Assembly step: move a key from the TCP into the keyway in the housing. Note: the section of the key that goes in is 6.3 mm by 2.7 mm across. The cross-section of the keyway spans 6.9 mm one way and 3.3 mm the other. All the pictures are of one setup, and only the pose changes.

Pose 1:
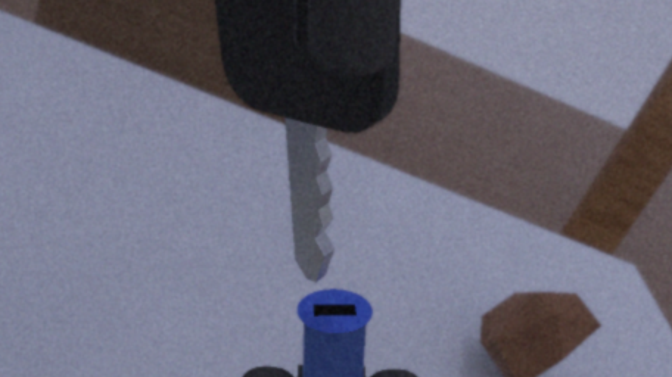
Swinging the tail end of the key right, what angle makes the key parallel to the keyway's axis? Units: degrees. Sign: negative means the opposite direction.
3

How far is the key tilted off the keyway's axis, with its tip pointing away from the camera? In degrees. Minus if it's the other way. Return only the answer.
0

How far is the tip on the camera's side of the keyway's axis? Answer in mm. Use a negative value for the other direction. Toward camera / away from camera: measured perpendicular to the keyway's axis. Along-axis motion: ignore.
-3.1

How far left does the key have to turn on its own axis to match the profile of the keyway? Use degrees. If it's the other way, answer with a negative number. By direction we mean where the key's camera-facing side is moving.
-39

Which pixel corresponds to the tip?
(316, 277)

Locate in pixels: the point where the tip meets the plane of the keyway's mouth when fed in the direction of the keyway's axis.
(315, 298)

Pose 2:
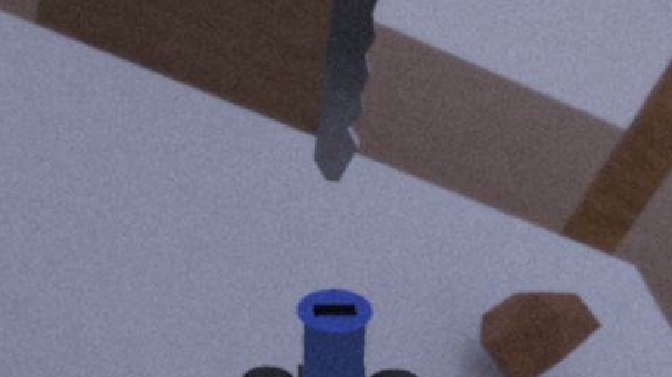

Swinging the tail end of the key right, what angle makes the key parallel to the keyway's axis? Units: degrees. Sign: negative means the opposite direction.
-6

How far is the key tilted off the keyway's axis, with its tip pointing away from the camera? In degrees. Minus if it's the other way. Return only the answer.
-1

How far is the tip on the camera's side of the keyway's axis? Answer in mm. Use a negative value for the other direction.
-3.1

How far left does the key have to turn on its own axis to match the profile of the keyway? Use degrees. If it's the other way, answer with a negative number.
-8

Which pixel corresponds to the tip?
(333, 177)

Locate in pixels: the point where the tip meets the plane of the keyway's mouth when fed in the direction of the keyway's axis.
(329, 299)

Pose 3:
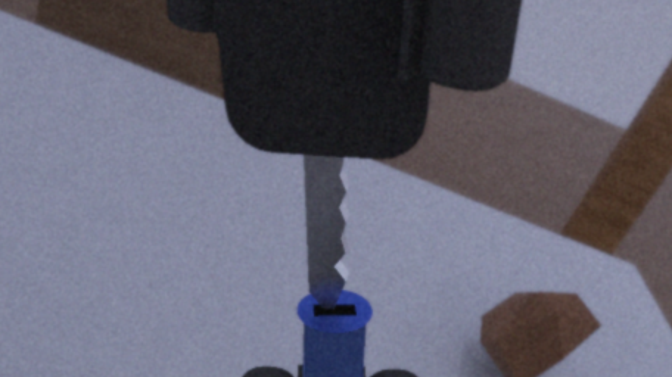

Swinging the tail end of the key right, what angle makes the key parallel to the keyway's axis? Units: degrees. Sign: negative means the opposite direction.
2

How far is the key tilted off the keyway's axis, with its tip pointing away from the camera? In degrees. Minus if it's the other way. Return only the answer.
2

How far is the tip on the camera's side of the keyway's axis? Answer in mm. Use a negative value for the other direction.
-1.5

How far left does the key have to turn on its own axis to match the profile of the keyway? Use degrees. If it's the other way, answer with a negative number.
-13

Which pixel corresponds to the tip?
(329, 303)

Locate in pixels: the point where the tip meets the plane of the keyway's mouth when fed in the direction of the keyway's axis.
(329, 304)

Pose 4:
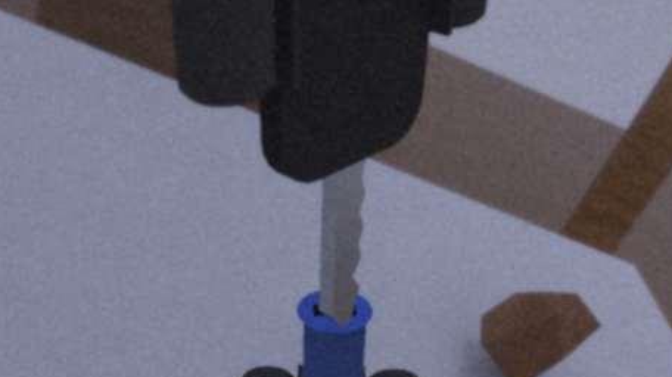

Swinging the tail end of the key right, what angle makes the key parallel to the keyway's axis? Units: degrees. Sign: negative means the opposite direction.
0

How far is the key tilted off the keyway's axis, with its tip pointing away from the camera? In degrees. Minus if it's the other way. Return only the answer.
0

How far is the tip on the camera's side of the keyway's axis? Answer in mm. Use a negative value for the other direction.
5.1

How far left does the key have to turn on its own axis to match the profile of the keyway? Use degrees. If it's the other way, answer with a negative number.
45

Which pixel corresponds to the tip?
(339, 320)

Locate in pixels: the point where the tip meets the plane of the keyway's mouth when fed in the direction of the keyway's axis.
(338, 329)
